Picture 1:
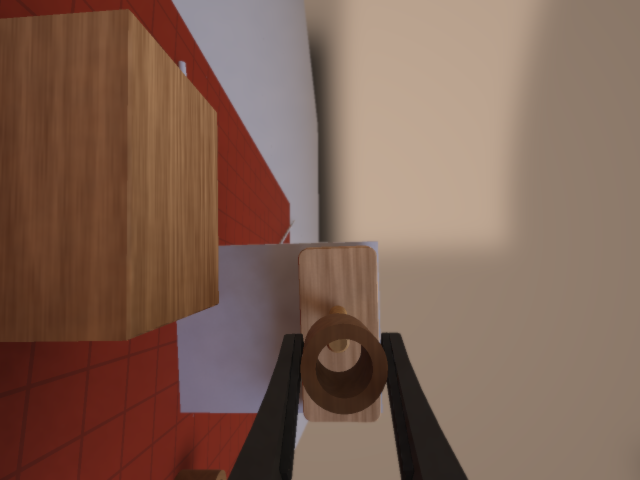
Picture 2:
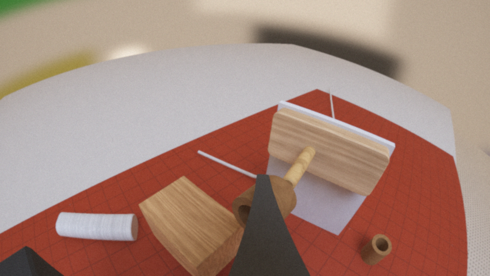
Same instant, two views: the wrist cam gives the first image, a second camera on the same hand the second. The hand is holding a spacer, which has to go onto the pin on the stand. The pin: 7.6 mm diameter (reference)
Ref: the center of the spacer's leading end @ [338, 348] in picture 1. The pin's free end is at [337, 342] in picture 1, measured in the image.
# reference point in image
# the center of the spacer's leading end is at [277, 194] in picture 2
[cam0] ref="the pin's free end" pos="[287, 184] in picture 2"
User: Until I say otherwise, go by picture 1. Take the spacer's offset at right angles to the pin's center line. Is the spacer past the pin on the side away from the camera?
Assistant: No
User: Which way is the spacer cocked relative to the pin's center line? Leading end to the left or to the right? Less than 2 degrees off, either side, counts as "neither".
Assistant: Left
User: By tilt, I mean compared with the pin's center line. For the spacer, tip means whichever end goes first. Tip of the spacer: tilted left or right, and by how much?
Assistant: Left by 4°
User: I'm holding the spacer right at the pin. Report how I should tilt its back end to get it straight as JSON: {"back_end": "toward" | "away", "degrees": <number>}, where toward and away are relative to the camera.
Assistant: {"back_end": "away", "degrees": 7}
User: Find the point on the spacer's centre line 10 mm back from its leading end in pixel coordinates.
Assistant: [341, 357]
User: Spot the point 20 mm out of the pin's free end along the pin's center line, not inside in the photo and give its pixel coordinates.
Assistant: [337, 369]
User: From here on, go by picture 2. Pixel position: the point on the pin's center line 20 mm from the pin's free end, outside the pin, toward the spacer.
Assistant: [267, 212]
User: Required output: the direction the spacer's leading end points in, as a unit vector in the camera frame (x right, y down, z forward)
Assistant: [0.65, -0.32, 0.69]
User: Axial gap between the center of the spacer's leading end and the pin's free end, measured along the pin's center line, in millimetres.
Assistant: 8.5 mm
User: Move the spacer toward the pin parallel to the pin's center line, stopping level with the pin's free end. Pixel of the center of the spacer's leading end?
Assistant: [285, 183]
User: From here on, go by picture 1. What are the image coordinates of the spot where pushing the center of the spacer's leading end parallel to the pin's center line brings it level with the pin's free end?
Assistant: [338, 338]
